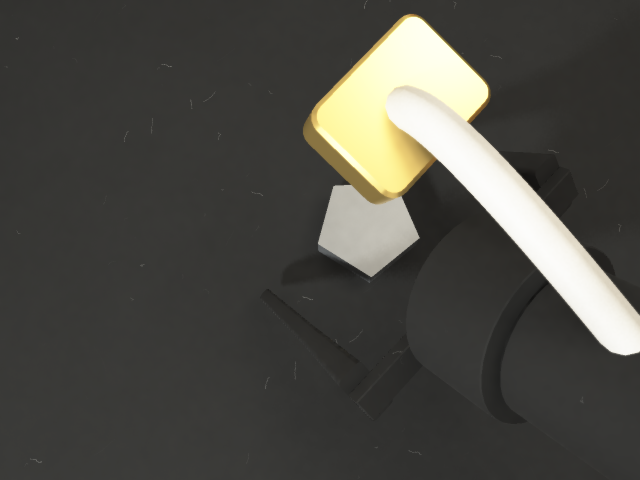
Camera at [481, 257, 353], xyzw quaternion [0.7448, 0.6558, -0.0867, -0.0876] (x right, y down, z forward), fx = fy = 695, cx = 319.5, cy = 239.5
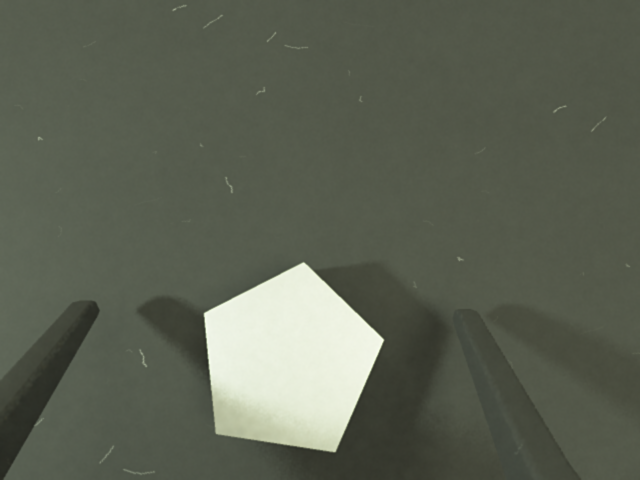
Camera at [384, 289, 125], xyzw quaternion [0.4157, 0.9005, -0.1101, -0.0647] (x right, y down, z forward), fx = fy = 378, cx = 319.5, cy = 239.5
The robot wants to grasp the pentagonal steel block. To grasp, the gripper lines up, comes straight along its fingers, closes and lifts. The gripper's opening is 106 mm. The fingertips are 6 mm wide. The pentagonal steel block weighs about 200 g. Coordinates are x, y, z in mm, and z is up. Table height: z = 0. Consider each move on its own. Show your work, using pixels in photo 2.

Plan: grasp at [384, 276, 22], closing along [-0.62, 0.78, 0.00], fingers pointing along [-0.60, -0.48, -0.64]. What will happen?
Open fingertips: [75, 299] and [470, 313]
Their height above the table: 22 mm
Way in: clear.
Between the pads: nothing. They close 5 mm to the side of it.
Answer: The fingers miss it, and close on air.

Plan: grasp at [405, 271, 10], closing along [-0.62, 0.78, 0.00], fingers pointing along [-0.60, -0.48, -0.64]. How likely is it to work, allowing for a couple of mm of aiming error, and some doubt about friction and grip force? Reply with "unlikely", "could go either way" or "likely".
Open fingertips: [31, 346] and [398, 358]
Their height above the table: 10 mm
Way in: clear.
The fingers overlap it by 13 mm from their tips.
Width at the pads: 45 mm
Once gripped, the pads press on it about 20° from head-on.
Weight: about 200 g
Center of mass: [290, 355]
The pads can hold that.
Answer: likely

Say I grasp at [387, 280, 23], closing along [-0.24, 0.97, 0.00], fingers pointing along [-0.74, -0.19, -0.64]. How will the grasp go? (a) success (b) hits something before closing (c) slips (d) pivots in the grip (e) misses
Open fingertips: [107, 237] and [467, 419]
Their height above the table: 23 mm
Way in: clear.
Between the pads: nothing. They close 7 mm to the side of it.
Answer: e

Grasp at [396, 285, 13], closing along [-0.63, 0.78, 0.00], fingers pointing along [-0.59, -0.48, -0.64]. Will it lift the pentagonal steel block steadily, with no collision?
Open fingertips: [81, 359] and [460, 366]
Their height above the table: 13 mm
Way in: clear.
The fingers overlap it by 7 mm from their tips.
Width at the pads: 44 mm
Once gripped, the pads press on it about 20° from head-on.
Weight: about 200 g
Center of mass: [290, 355]
The pads can hold that.
Answer: Yes
